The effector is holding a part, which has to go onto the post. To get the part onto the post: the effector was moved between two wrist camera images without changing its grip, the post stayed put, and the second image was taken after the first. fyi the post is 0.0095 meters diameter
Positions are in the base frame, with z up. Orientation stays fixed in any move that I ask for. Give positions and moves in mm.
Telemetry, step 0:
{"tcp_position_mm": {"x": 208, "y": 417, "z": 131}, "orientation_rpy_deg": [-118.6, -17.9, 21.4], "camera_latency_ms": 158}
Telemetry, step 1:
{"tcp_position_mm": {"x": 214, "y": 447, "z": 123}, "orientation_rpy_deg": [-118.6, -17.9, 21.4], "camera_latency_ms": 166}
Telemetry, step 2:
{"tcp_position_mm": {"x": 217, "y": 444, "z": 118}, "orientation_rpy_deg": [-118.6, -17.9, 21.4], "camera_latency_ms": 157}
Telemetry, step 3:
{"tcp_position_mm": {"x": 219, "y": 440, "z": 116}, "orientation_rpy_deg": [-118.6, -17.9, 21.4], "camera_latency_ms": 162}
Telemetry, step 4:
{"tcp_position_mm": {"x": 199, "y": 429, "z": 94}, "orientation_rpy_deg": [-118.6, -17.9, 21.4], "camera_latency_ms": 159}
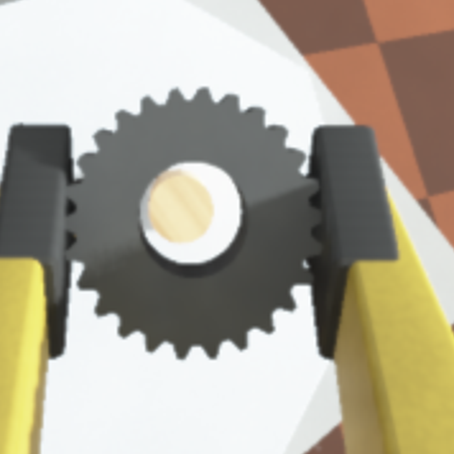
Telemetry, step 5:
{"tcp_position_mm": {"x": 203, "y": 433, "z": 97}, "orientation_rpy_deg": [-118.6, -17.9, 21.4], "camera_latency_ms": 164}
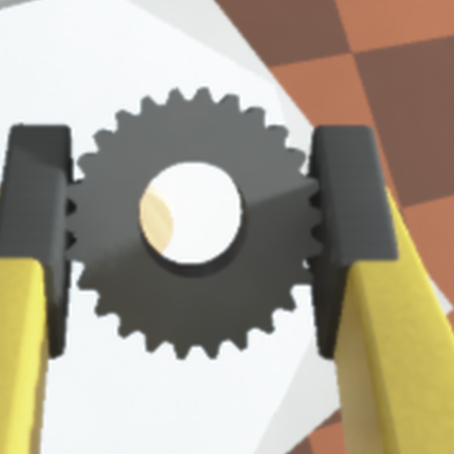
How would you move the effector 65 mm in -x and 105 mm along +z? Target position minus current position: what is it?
{"x": -65, "y": 0, "z": 105}

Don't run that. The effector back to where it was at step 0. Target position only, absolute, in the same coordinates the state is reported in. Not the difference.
{"x": 208, "y": 417, "z": 131}
